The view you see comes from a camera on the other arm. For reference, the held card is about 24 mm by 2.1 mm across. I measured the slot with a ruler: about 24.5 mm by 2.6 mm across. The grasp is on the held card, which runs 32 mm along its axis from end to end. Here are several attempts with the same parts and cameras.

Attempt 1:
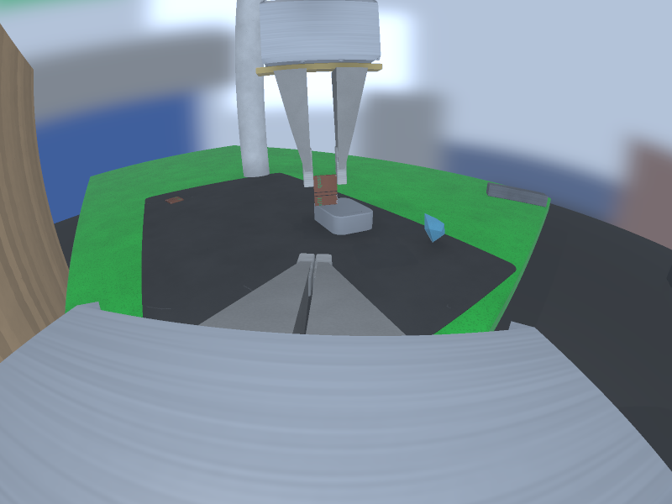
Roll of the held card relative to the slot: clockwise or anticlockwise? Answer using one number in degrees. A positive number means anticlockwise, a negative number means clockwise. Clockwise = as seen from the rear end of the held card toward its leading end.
-19

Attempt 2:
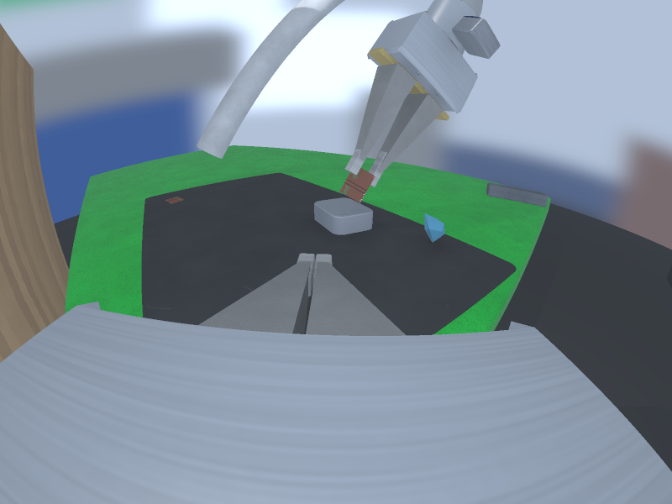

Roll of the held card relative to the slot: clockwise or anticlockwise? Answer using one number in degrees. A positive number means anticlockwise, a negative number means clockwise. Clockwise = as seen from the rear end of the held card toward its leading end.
-30

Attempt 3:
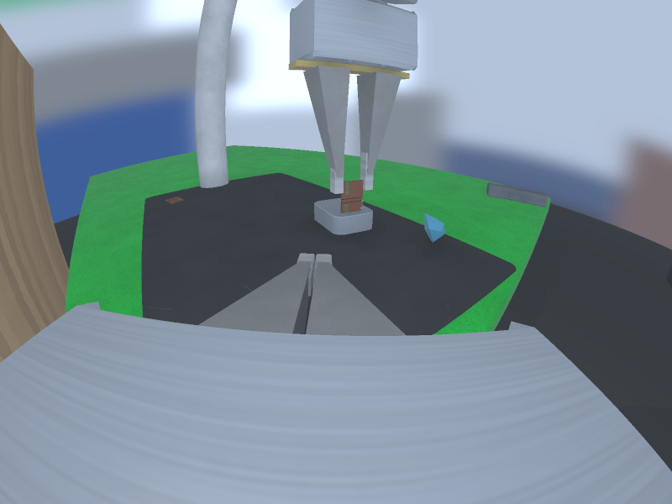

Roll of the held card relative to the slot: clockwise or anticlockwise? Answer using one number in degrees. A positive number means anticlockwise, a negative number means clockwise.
0

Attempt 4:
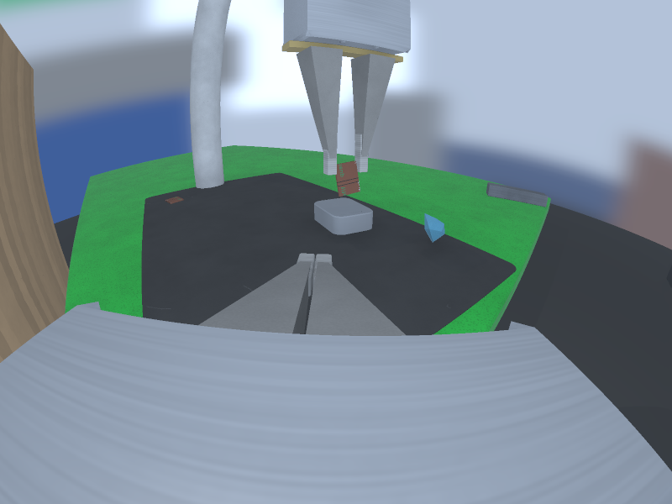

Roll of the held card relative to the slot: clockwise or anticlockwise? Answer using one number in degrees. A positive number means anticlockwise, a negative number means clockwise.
1

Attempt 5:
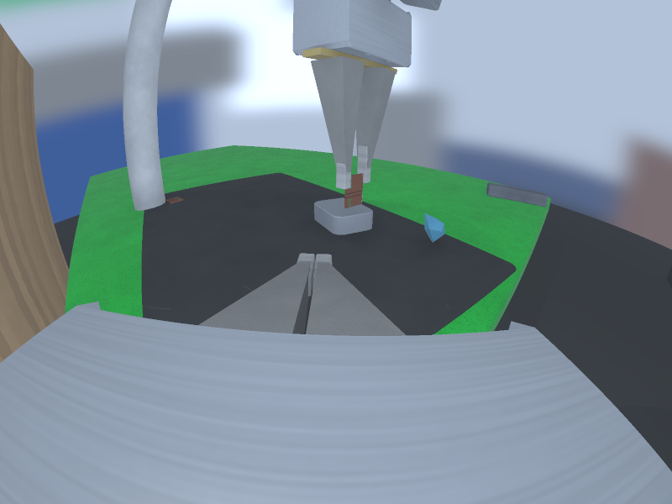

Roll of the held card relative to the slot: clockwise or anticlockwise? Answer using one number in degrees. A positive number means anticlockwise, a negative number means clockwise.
17
